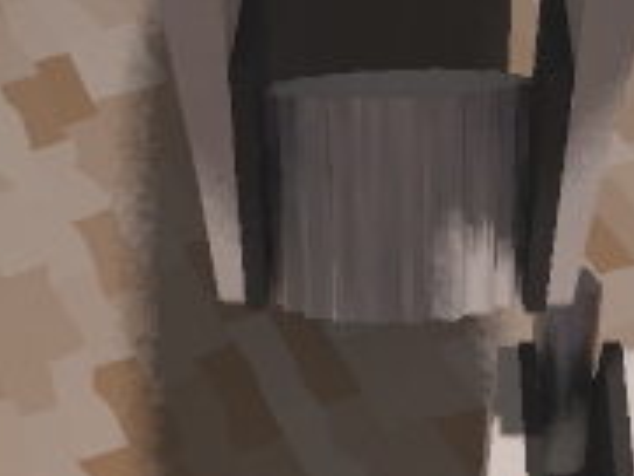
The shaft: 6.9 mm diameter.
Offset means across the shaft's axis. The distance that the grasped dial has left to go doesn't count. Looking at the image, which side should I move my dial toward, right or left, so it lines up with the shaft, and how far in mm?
Right, 16 mm

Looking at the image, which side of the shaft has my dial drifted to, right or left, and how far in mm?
Left, 16 mm

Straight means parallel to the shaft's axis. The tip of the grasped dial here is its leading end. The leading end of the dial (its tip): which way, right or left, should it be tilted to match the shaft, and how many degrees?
Left, 2.2°

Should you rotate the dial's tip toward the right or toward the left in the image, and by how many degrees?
Toward the left, 2.2°

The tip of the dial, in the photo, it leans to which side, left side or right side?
right

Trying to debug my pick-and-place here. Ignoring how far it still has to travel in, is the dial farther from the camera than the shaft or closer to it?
Closer

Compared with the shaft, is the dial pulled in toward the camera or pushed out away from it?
Pulled in

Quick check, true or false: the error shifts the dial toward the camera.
True
